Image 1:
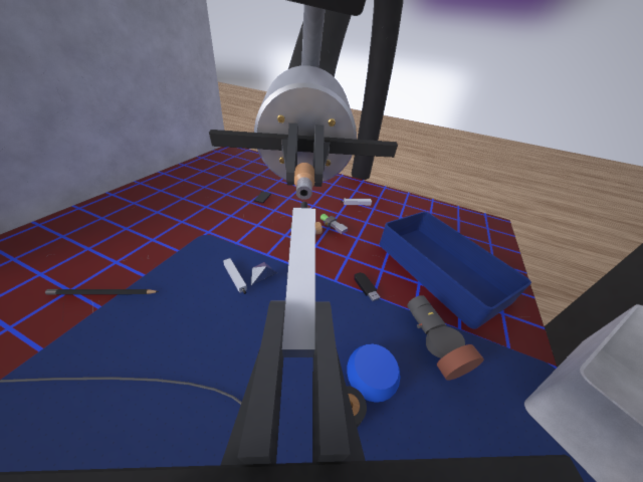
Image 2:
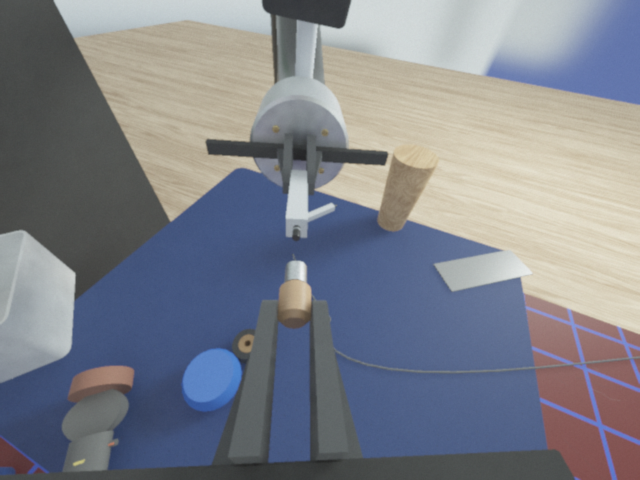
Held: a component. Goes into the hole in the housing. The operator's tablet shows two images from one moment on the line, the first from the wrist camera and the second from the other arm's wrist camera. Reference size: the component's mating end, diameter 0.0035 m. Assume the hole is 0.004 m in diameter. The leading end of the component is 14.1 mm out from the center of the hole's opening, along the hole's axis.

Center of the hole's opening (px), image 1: (304, 192)
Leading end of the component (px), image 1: (304, 204)
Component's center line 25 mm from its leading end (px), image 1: (302, 245)
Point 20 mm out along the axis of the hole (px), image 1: (303, 217)
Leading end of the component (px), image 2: (296, 238)
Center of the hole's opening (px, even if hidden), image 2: (296, 267)
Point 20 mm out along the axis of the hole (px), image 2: (297, 234)
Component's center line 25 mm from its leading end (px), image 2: (297, 209)
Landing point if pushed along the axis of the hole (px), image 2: (295, 262)
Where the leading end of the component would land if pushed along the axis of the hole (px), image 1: (305, 187)

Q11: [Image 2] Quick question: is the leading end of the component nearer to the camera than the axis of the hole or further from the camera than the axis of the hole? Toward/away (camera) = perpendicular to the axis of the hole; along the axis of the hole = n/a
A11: Nearer

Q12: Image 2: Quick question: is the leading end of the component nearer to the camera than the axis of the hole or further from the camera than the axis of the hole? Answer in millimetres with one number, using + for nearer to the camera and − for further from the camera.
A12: 3.2

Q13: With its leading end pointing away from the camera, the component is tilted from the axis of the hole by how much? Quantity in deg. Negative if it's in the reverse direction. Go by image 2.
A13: -7.0

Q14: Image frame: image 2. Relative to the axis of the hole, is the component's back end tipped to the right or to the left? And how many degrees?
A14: 0.3° right

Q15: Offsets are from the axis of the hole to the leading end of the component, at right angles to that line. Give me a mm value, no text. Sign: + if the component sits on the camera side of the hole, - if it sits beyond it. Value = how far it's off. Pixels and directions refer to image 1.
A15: 3.2

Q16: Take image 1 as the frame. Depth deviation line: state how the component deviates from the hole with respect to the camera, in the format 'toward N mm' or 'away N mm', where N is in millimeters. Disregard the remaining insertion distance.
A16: toward 3.2 mm
